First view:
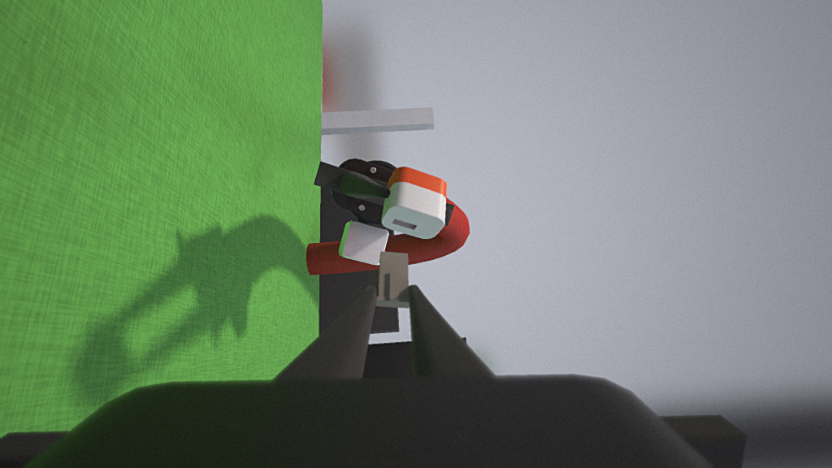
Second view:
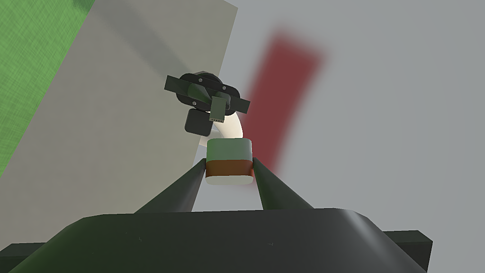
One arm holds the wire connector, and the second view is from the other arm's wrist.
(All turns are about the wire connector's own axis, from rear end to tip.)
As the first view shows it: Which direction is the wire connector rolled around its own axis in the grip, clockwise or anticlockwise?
clockwise
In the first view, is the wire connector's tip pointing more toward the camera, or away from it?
away
